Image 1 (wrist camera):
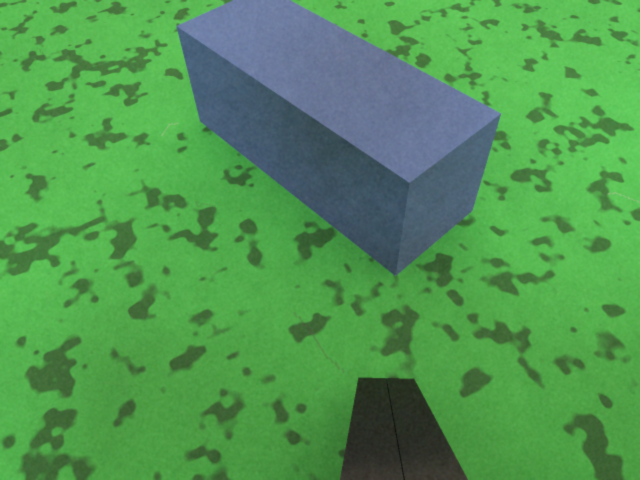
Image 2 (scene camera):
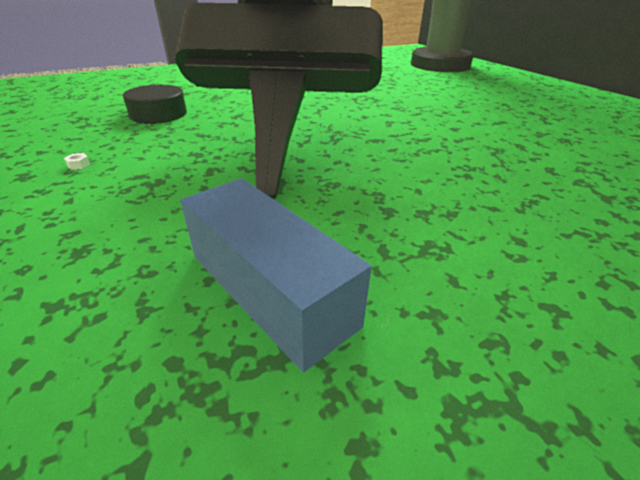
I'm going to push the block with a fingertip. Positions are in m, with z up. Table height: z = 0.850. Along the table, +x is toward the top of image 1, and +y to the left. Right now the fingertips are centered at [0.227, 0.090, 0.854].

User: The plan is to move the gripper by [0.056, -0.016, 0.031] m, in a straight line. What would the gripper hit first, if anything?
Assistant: The block

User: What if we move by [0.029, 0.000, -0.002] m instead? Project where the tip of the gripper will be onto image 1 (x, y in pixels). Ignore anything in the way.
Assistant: [375, 283]

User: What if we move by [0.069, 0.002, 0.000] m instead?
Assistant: [359, 166]

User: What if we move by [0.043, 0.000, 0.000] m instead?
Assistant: [373, 235]

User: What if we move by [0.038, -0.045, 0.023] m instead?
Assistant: [578, 185]
